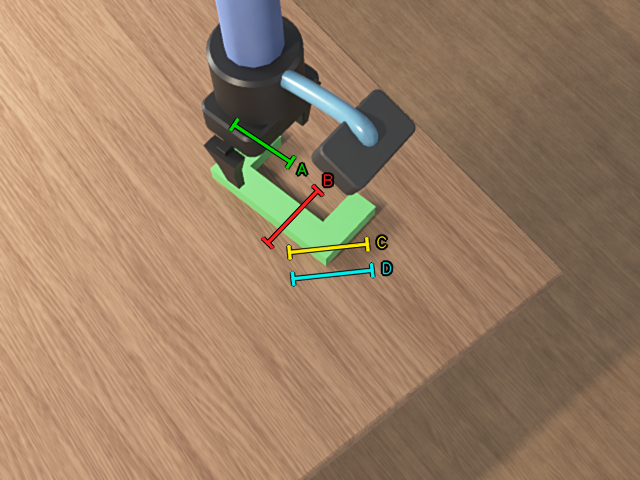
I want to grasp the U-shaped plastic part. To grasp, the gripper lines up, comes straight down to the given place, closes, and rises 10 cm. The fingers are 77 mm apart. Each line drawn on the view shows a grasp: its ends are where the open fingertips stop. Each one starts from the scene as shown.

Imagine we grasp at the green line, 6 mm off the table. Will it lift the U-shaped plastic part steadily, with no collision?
Yes.

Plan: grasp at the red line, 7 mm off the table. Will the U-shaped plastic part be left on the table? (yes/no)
no

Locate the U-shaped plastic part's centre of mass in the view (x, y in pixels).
[286, 197]
